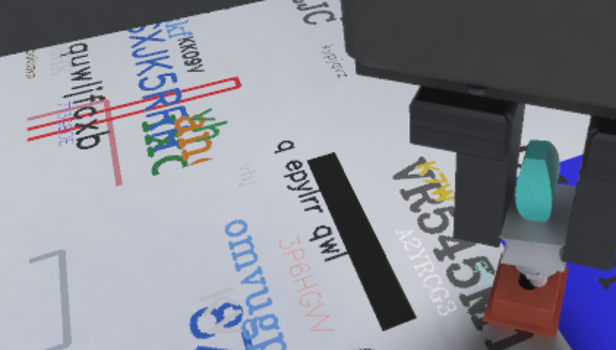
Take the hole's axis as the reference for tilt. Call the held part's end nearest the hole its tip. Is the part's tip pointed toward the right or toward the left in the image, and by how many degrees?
Toward the right, 7°
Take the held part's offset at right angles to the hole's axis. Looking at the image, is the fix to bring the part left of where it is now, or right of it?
The fix is to bring it left.
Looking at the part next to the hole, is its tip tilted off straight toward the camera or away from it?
Its tip is tilted off toward the camera.
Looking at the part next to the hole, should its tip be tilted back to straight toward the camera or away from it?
Its tip should be tilted back away from the camera.
